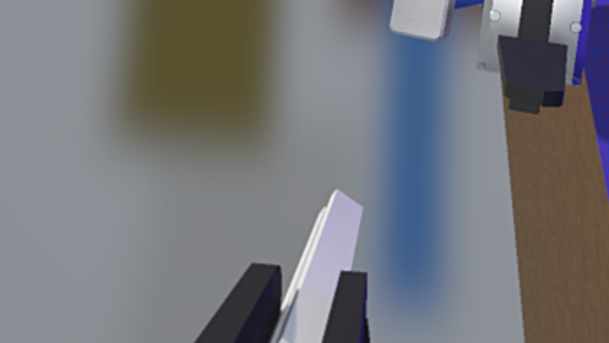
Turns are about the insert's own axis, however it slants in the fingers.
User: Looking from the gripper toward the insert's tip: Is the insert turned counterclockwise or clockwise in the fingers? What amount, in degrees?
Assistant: 31.4° clockwise
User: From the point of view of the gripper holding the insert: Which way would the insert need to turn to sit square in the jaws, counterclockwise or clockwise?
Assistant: Counterclockwise
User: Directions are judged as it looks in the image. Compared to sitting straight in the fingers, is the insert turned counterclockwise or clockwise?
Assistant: Clockwise
